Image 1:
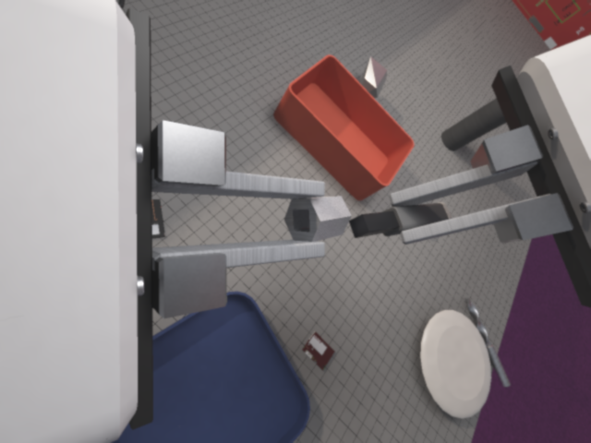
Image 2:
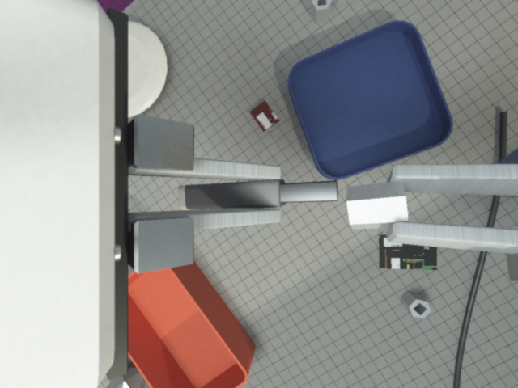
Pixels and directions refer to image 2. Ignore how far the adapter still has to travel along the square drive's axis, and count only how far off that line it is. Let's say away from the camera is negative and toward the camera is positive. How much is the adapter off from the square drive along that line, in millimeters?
-9 mm

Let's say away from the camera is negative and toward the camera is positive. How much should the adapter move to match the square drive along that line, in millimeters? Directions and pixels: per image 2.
+9 mm

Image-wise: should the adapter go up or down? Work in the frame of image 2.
Up

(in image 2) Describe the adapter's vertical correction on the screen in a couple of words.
Move it up

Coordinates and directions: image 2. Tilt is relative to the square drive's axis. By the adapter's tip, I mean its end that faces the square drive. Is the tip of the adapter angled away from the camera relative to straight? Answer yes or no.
yes

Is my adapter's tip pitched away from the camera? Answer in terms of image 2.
Yes.

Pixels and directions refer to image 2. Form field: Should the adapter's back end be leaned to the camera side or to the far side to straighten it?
The back end should be leaned 6° to the far side.

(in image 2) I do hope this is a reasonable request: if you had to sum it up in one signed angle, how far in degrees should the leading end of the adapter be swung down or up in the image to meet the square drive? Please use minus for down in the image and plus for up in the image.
+4°

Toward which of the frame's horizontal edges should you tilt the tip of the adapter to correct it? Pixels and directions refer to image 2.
Toward the top edge
